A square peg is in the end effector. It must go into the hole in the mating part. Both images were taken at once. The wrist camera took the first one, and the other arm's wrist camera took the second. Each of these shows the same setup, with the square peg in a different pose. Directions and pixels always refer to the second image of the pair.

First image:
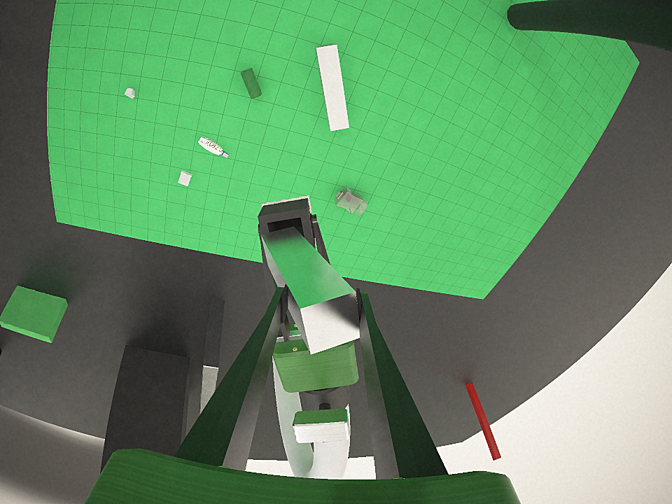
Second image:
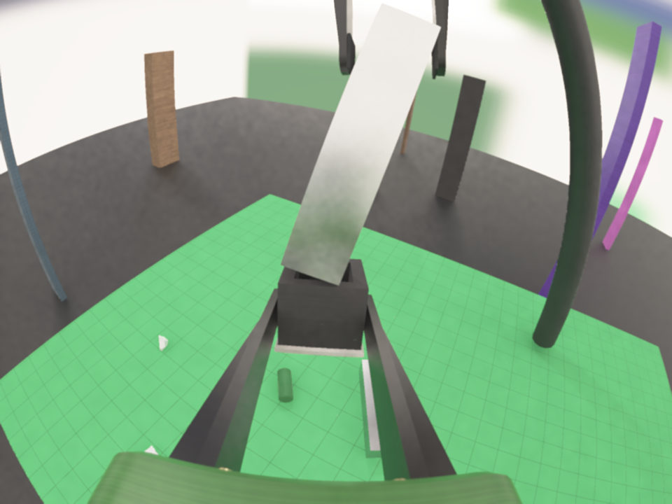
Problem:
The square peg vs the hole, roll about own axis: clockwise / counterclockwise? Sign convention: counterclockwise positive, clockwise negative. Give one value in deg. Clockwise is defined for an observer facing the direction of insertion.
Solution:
0

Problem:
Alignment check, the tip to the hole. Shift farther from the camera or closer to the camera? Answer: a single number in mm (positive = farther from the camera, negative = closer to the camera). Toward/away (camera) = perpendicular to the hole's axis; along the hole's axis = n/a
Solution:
6.3

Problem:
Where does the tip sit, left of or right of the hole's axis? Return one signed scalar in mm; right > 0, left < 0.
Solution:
-6.5

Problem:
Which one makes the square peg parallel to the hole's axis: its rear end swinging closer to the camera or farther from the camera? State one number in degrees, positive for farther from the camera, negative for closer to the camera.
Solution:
-1
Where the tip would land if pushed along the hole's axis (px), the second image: (311, 273)
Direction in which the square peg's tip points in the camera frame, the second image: [-0.35, 0.90, 0.26]

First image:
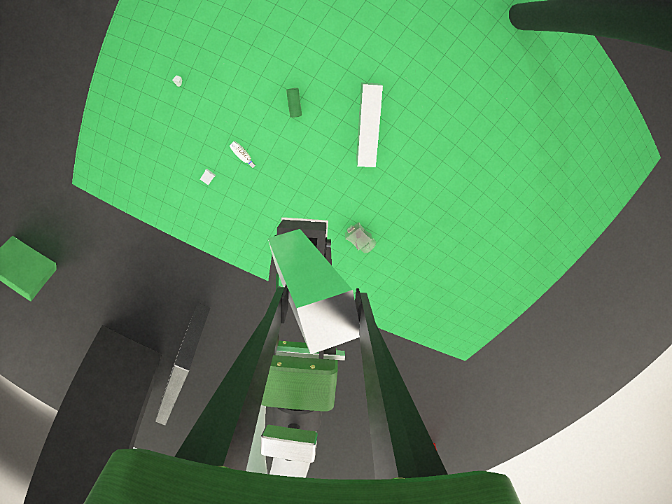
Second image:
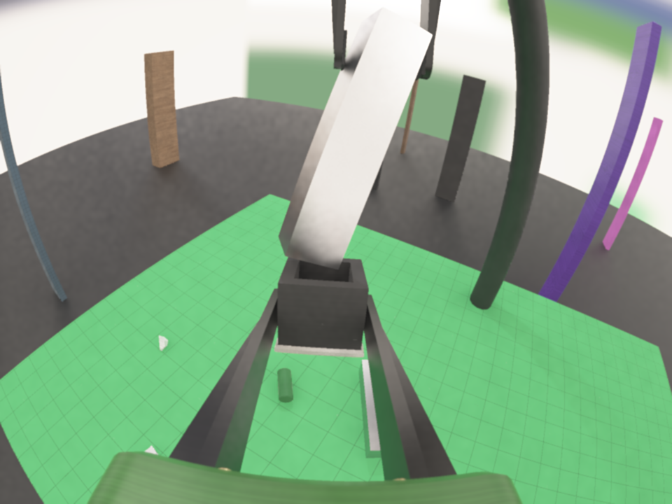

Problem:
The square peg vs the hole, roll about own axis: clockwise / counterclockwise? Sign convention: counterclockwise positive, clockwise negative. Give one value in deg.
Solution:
16

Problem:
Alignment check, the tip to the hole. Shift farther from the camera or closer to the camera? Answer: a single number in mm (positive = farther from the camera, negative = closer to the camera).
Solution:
-5.1

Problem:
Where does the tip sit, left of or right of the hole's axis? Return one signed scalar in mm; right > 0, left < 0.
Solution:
-9.6

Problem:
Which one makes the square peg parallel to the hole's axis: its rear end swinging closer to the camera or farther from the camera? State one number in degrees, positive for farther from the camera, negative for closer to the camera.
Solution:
0
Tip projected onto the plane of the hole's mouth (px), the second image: (306, 265)
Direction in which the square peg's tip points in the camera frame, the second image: [-0.36, 0.89, 0.27]

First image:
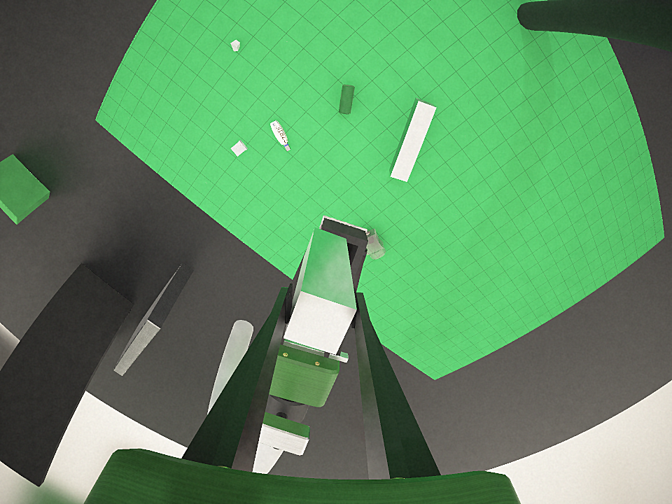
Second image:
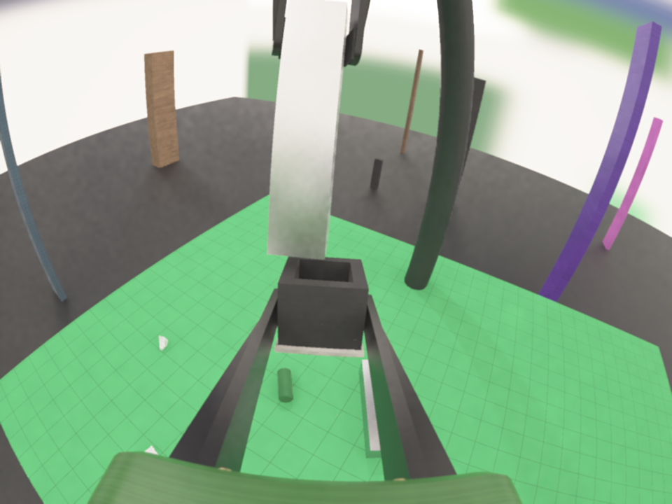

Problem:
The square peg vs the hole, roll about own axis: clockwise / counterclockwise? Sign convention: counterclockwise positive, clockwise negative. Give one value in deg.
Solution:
-3

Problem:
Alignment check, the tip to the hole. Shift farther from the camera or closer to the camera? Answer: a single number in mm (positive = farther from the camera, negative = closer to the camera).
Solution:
-6.5

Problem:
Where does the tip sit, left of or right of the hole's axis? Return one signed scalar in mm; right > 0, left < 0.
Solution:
-13.3

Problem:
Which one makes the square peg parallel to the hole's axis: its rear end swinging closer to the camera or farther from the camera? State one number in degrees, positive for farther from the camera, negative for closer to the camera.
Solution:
-2
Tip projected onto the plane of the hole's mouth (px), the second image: (298, 264)
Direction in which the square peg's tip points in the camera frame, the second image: [-0.09, 0.96, 0.28]

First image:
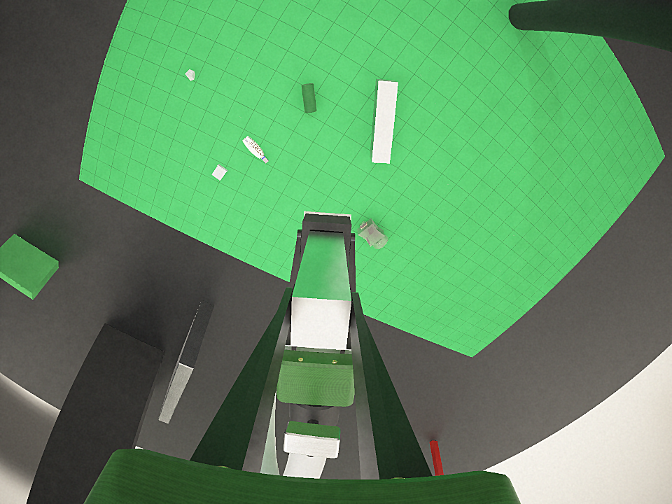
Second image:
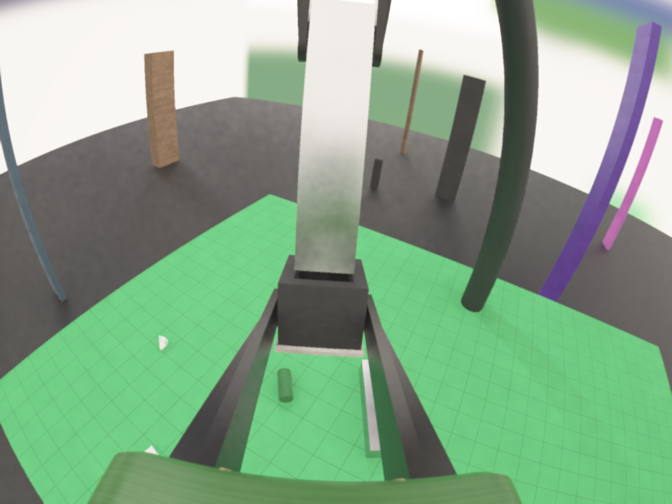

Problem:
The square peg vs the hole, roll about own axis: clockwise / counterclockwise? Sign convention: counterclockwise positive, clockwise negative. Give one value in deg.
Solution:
0

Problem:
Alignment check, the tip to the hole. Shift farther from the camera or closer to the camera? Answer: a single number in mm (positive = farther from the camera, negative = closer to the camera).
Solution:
0.0

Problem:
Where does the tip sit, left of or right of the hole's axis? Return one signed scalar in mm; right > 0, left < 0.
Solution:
0.0

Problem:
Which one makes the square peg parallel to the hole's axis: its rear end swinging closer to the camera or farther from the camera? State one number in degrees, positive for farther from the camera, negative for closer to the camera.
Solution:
0
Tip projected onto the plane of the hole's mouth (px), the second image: (324, 269)
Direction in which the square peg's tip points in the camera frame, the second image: [-0.07, 0.95, 0.30]

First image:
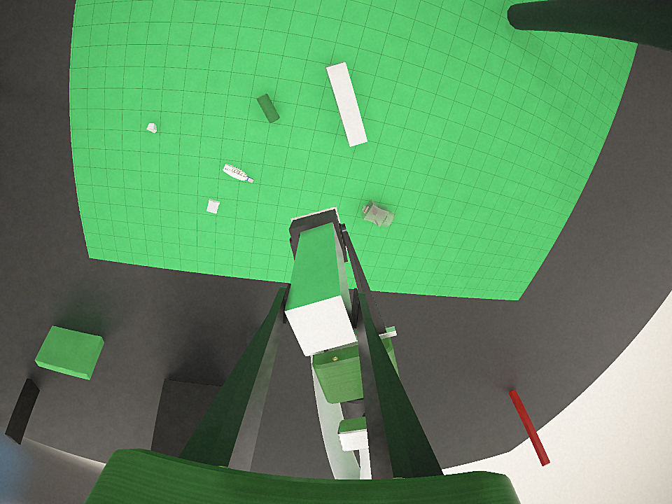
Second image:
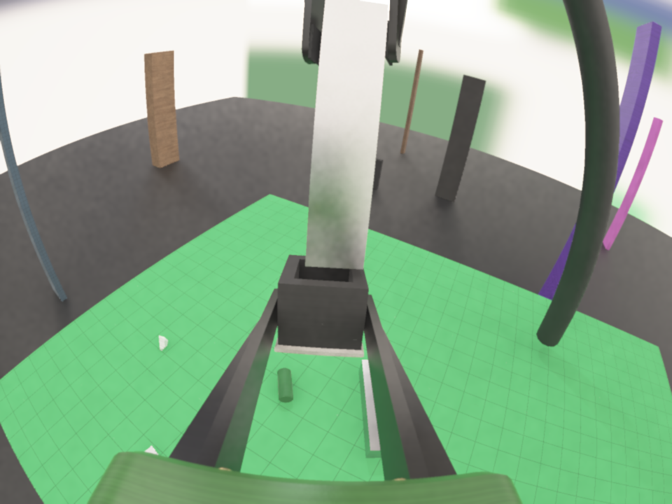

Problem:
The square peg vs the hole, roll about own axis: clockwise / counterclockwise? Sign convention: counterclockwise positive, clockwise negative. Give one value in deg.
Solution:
3

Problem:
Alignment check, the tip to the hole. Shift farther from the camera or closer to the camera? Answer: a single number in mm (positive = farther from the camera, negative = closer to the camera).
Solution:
-4.1

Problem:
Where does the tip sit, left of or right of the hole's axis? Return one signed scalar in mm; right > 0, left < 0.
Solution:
4.0

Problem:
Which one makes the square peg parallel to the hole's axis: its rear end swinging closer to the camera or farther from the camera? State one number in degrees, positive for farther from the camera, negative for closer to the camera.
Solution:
2
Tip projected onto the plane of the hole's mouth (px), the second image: (332, 267)
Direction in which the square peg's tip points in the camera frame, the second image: [-0.08, 0.94, 0.34]
